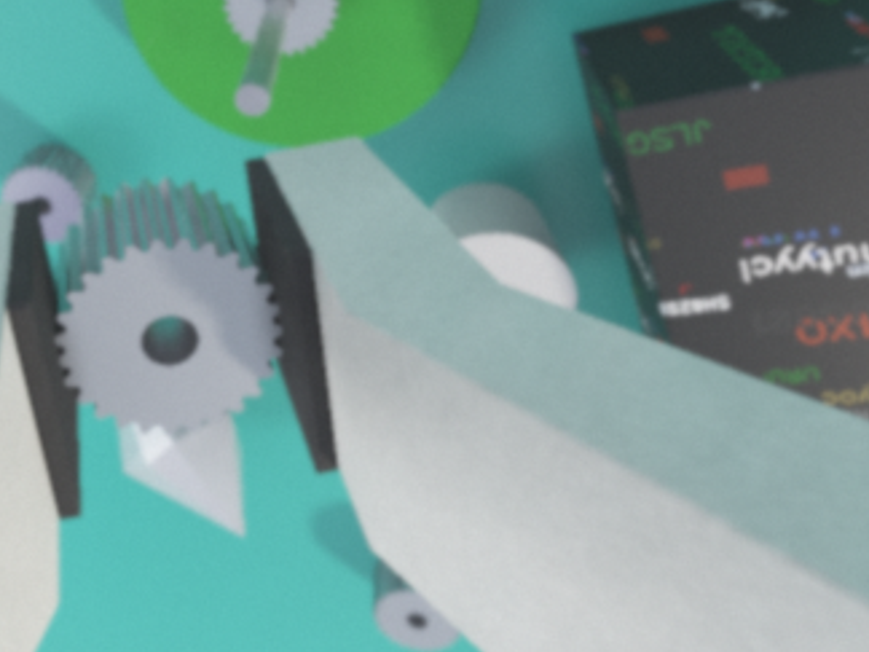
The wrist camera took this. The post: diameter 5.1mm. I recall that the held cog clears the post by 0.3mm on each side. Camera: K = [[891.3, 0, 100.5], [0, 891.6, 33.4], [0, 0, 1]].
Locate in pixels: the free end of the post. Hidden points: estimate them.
(252, 100)

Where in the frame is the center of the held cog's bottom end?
(156, 268)

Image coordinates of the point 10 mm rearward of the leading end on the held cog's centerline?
(166, 323)

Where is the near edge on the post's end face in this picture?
(257, 85)

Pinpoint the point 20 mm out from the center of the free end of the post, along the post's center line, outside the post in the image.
(233, 164)

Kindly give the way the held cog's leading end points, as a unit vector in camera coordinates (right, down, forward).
[-0.04, -0.30, 0.95]

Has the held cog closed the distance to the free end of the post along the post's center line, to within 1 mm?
No

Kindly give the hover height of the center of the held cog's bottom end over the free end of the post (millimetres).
42.0

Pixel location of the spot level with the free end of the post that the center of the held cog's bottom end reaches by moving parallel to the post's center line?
(215, 106)

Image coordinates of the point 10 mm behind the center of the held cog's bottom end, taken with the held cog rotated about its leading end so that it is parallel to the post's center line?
(134, 327)

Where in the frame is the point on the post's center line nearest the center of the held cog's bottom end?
(205, 263)

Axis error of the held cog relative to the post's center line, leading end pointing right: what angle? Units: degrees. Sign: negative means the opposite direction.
-17

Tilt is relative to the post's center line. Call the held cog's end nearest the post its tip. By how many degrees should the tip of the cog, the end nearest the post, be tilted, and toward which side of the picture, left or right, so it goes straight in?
17° to the right

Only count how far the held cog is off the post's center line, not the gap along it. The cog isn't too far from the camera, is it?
Yes, it is.

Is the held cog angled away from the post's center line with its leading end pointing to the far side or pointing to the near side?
Far side
